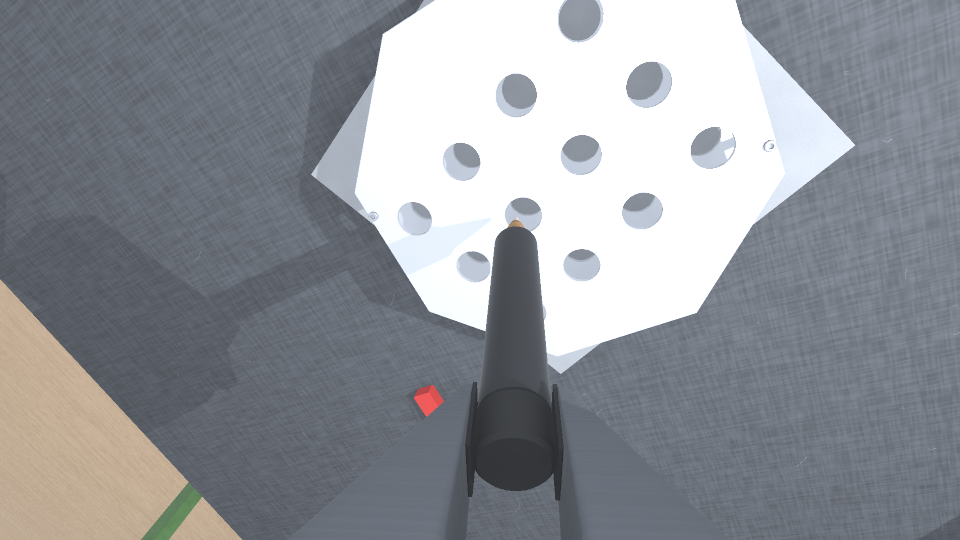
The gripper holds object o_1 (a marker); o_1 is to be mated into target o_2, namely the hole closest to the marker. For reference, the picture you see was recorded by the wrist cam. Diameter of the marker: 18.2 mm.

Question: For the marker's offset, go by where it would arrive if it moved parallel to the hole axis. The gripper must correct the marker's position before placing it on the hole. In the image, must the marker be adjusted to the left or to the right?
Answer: To the right
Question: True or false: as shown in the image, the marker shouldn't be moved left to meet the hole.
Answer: True
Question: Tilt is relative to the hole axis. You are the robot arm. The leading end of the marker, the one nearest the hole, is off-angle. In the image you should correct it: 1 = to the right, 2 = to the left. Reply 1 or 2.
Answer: 1
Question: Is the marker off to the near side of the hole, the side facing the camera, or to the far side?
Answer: near
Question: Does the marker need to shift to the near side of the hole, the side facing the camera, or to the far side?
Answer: far
